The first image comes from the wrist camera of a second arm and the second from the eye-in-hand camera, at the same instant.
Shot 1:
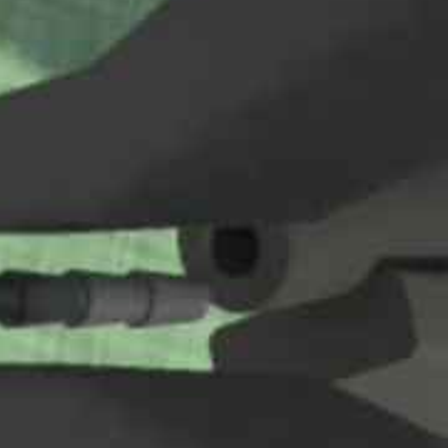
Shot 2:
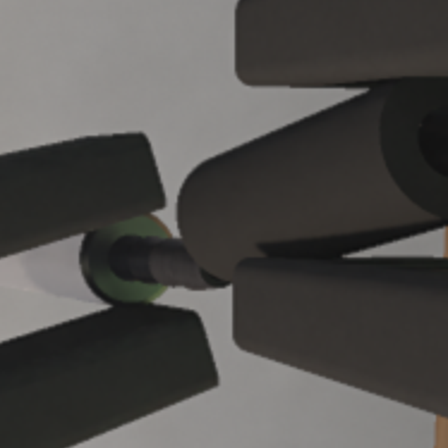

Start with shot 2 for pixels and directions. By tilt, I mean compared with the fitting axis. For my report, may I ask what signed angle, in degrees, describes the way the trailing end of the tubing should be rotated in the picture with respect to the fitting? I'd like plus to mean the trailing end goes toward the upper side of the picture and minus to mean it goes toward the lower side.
-12°
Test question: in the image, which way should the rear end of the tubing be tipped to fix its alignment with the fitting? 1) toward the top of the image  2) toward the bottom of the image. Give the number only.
2
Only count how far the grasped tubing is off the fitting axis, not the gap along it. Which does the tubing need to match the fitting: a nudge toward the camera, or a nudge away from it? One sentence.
It needs a nudge away from the camera.
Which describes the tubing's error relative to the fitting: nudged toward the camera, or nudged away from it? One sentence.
It's nudged toward the camera.
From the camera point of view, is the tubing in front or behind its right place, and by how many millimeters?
In front, 0.6 mm
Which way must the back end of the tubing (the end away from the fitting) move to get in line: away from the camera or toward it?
Toward it
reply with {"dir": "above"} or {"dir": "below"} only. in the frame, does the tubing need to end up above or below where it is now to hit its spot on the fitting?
{"dir": "below"}
